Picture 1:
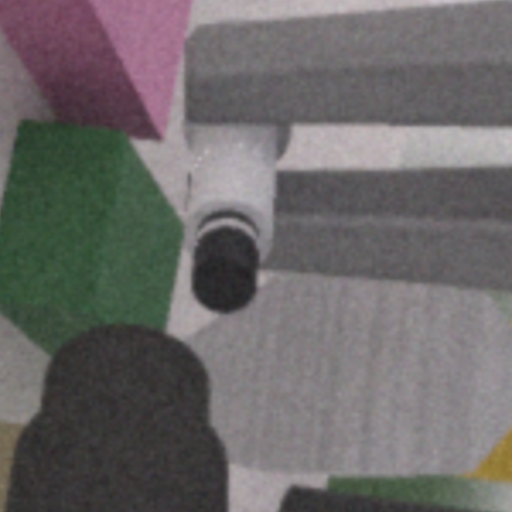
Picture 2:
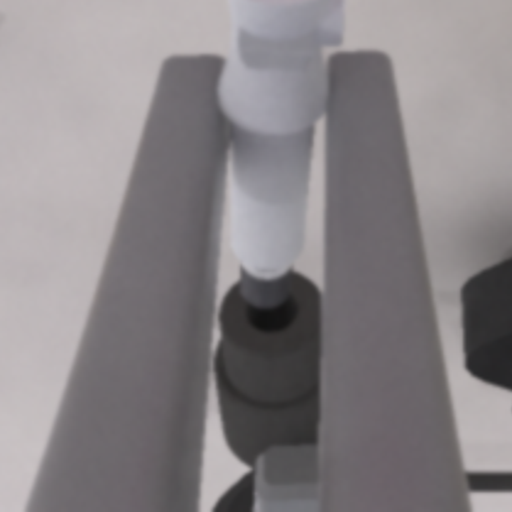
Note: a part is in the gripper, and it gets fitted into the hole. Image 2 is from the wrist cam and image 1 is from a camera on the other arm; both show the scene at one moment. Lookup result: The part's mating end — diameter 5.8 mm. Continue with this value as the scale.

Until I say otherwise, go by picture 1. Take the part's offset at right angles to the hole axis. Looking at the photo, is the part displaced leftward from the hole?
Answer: No
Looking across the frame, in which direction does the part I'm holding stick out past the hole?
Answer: To the right.
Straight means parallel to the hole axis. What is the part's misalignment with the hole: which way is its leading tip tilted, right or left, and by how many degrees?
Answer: Left, 2 degrees
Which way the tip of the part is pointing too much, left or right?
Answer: It points too much to the left.
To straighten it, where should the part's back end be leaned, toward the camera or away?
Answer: It should be leaned toward the camera.
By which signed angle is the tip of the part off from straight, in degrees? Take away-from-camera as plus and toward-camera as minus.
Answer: -5°
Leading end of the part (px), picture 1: (223, 286)
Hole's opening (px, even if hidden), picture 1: (127, 387)
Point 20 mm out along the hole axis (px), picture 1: (138, 245)
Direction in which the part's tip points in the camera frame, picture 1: [-0.04, 0.55, -0.84]
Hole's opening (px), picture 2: (271, 309)
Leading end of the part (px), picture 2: (265, 286)
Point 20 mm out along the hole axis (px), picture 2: (261, 201)
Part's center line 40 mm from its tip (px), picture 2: (277, 28)
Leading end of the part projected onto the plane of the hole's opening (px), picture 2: (273, 363)
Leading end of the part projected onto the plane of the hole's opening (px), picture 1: (222, 392)
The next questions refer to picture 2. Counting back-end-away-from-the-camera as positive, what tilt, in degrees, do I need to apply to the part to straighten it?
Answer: 3 degrees
